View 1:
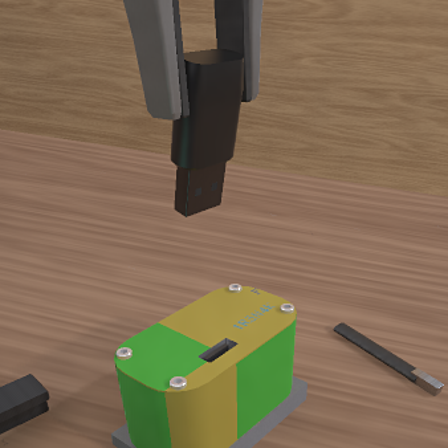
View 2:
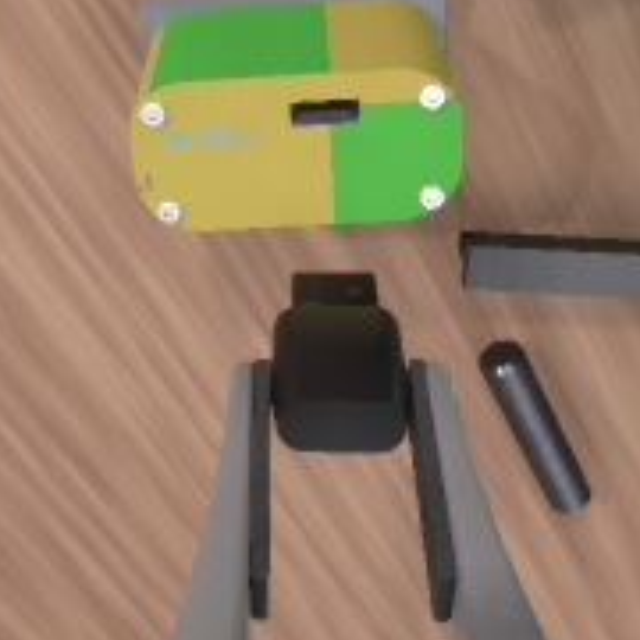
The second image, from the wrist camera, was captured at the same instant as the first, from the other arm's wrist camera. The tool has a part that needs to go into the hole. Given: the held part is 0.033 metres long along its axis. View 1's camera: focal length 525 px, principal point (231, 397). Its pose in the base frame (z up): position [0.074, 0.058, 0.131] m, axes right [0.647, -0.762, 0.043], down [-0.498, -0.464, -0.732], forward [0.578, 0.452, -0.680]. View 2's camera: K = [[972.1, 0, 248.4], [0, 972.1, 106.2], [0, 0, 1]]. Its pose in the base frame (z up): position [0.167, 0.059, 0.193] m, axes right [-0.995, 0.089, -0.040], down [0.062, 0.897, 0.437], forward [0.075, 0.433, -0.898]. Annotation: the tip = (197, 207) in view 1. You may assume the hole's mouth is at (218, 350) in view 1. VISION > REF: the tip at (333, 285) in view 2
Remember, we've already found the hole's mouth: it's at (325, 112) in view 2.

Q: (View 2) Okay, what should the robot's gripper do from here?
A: Tilt the part's tail end 12 deg farther from the camera, pivoting on its tip. Roll it 4 deg counterclockwise, as seen from its tail end. Move the part 5 mm closer to the camera. Then slide it straight in.
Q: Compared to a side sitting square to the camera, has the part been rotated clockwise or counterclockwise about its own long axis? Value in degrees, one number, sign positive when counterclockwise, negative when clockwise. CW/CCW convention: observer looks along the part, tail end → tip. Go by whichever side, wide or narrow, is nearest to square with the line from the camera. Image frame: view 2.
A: -3
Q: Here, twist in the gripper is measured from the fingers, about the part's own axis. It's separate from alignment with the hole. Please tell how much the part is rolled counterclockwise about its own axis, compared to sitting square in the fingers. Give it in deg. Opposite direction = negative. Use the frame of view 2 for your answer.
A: 0
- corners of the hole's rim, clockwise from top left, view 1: (197, 356), (225, 337), (238, 343), (210, 363)
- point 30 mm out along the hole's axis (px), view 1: (214, 252)
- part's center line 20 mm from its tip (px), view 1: (206, 122)
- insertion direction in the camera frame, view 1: [0.02, 0.77, 0.64]
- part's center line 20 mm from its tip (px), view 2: (337, 363)
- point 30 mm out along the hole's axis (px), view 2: (332, 214)
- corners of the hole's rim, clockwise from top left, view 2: (289, 102), (359, 98), (360, 122), (291, 126)
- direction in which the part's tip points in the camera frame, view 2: [0.06, -0.32, 0.95]
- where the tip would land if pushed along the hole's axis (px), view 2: (324, 137)
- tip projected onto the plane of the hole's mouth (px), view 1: (206, 343)
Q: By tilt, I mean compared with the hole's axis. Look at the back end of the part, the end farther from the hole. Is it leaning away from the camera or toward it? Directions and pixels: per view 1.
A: Toward it
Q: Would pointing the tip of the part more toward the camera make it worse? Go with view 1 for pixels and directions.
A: No
